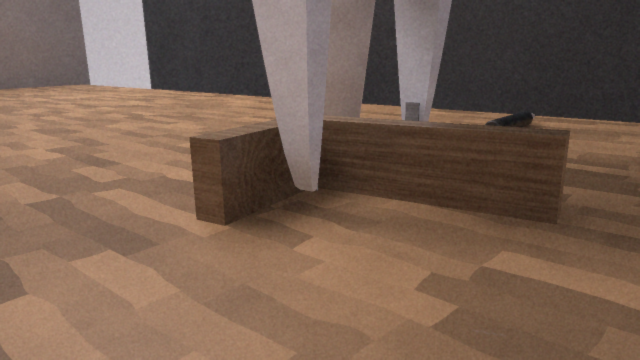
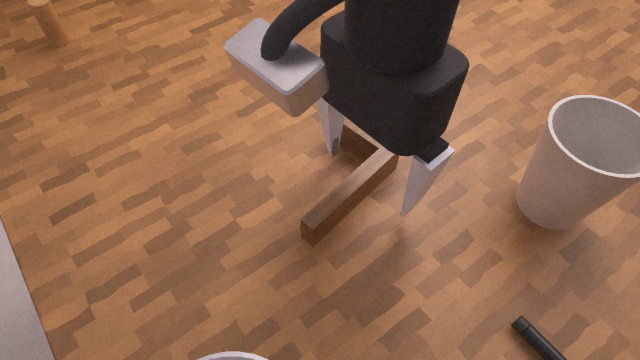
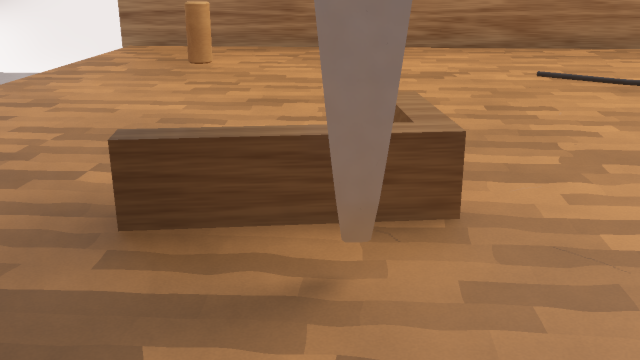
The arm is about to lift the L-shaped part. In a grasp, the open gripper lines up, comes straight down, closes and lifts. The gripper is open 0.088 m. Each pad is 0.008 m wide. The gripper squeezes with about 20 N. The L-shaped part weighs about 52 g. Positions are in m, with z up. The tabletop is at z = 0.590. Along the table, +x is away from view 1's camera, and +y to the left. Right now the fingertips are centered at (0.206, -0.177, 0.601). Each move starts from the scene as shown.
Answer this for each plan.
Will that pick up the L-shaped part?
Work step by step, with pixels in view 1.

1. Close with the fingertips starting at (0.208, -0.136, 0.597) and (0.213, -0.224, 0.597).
Open fingertips: (279, 175) and (465, 170)
Their height above the table: 0.007 m
Way in: a finger hits the L-shaped part at (276, 122).
Answer: No.

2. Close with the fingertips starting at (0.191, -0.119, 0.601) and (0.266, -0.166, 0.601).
Open fingertips: (235, 176) and (339, 143)
Their height above the table: 0.011 m
Way in: a finger hits the L-shaped part at (236, 128).
Answer: No.
